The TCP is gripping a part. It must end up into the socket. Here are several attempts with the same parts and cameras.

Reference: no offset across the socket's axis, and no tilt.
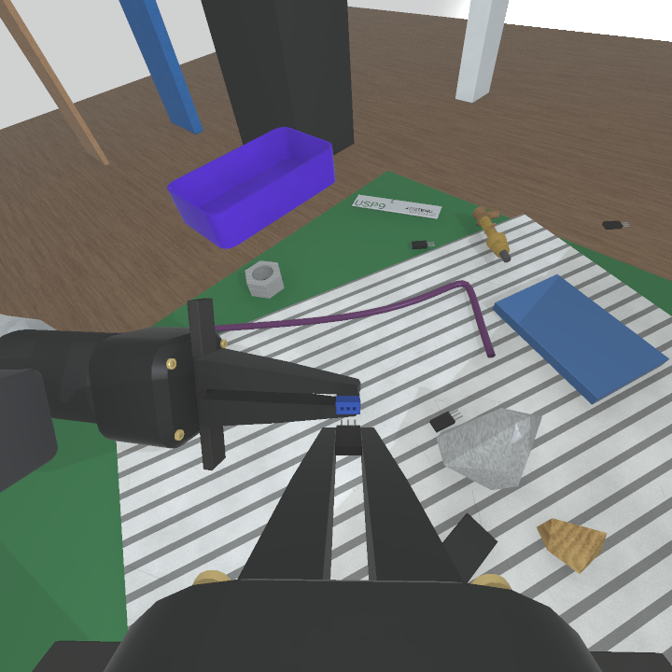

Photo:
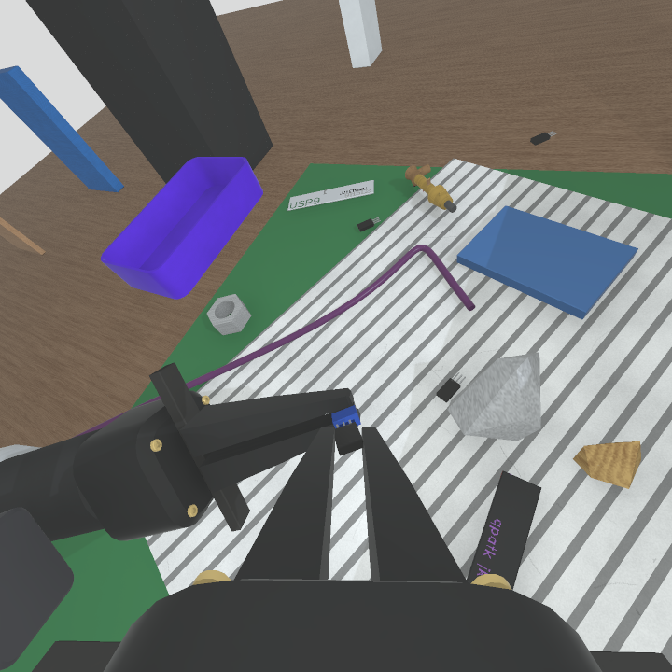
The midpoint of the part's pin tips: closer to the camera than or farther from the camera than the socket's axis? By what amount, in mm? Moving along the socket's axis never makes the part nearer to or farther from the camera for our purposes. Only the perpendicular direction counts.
closer, 2.5 mm
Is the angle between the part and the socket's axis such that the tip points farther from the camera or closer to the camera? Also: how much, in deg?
farther, 6 degrees
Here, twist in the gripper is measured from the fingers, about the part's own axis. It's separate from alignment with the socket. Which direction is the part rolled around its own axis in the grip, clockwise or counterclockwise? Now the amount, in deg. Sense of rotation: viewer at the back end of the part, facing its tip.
counterclockwise, 18 degrees
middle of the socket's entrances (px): [347, 423]
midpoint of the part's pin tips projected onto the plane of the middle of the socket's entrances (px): [342, 418]
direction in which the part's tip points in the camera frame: [-0.09, -0.10, 0.99]

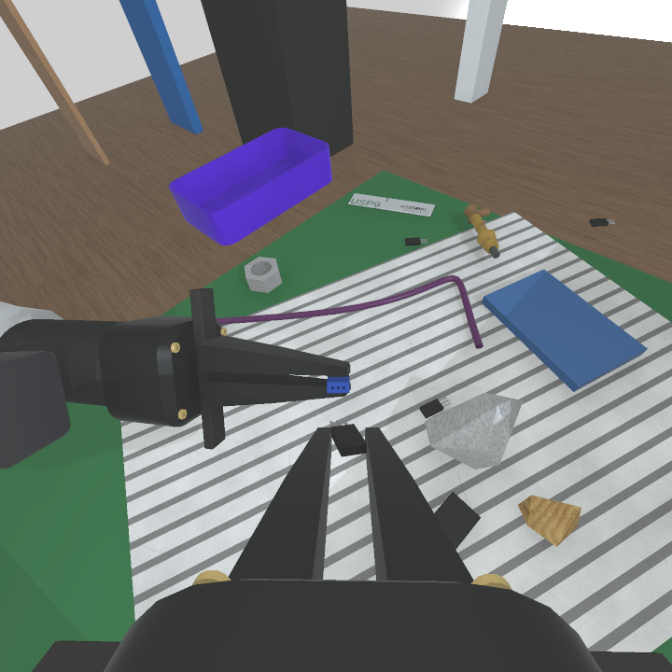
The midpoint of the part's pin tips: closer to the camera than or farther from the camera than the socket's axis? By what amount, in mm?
farther, 4.1 mm
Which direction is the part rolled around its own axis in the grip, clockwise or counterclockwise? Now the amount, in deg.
0 degrees
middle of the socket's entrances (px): [338, 388]
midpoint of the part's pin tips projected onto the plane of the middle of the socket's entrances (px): [338, 396]
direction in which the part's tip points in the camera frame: [-0.24, -0.19, 0.95]

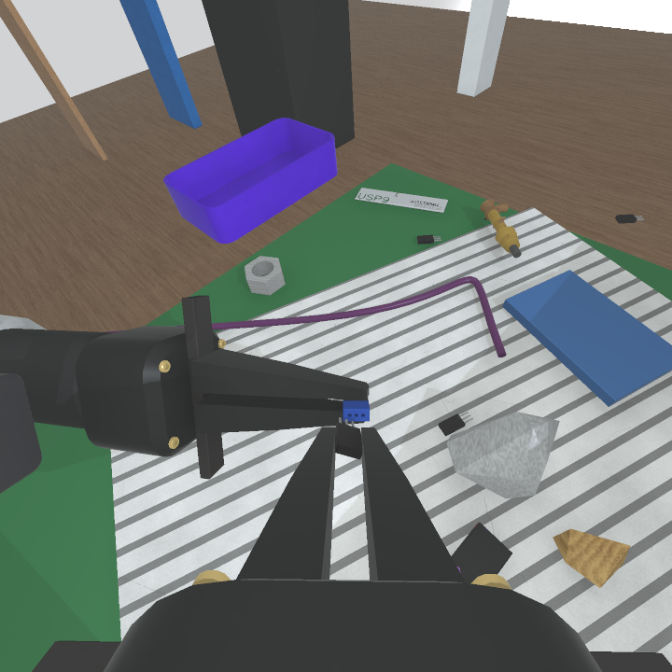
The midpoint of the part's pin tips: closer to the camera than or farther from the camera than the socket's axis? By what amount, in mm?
farther, 1.6 mm
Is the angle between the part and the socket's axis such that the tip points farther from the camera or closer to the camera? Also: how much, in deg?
closer, 1 degree
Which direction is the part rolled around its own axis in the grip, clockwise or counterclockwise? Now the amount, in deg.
clockwise, 19 degrees
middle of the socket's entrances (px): [356, 415]
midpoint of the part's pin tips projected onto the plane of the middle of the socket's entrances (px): [346, 419]
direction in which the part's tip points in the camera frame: [-0.02, -0.22, 0.97]

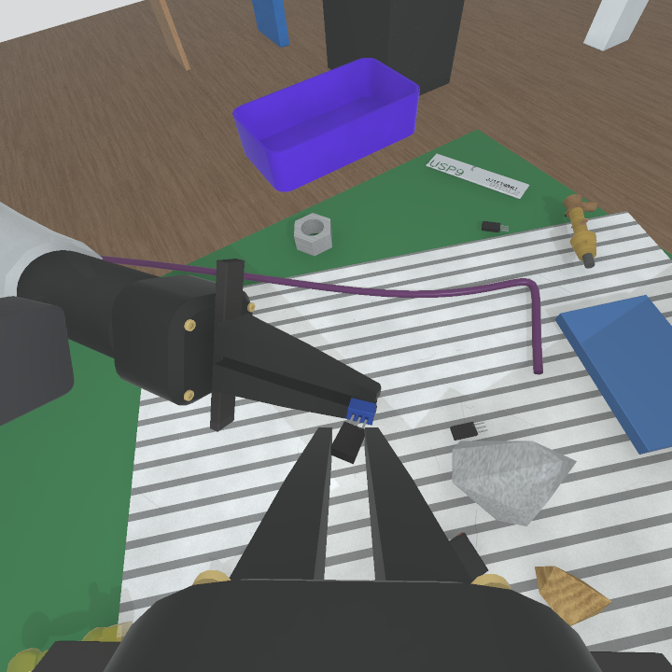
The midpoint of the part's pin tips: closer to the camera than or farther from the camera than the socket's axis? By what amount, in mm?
farther, 0.1 mm
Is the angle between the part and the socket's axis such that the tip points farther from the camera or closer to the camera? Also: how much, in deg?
closer, 4 degrees
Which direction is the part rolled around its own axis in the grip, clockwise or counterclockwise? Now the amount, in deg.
clockwise, 14 degrees
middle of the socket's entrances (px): [360, 417]
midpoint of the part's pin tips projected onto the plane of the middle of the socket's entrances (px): [360, 417]
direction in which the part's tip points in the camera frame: [0.32, -0.33, 0.89]

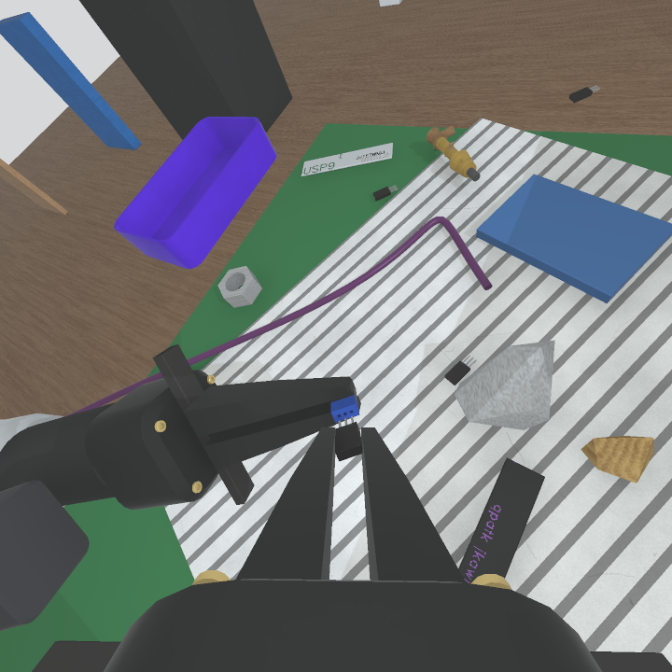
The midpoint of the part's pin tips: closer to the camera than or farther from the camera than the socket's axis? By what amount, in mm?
closer, 0.1 mm
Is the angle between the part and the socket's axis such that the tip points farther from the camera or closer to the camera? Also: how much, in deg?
farther, 3 degrees
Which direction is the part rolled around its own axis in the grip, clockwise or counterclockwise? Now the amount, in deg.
counterclockwise, 19 degrees
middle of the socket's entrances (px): [345, 414]
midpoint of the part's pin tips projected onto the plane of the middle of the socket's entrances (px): [345, 413]
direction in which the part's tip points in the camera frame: [-0.03, -0.26, 0.97]

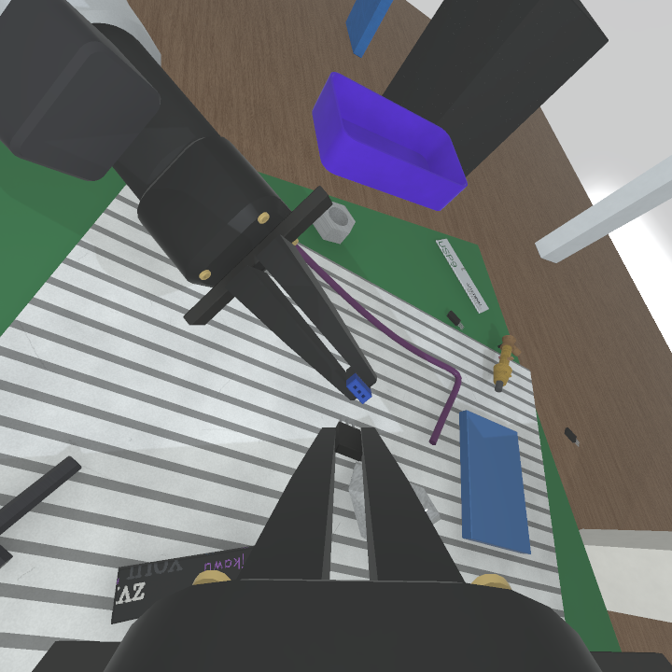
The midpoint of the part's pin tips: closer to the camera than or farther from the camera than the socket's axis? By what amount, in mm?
farther, 7.0 mm
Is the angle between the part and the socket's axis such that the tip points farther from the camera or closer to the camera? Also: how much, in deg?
closer, 3 degrees
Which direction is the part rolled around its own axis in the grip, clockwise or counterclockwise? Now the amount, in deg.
clockwise, 25 degrees
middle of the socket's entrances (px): [359, 391]
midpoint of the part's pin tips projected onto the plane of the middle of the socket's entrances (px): [346, 408]
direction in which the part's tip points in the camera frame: [-0.01, -0.24, 0.97]

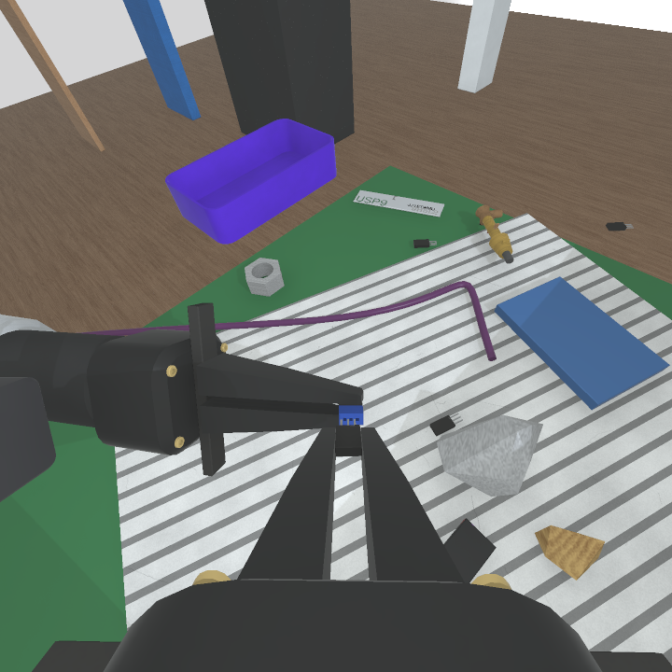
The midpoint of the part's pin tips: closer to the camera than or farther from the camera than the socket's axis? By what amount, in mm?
closer, 4.3 mm
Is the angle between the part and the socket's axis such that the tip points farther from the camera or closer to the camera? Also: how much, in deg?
0 degrees
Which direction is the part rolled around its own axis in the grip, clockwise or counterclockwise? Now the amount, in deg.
counterclockwise, 2 degrees
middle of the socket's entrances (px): [351, 419]
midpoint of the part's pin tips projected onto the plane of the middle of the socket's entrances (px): [347, 410]
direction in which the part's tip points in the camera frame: [0.02, -0.22, 0.98]
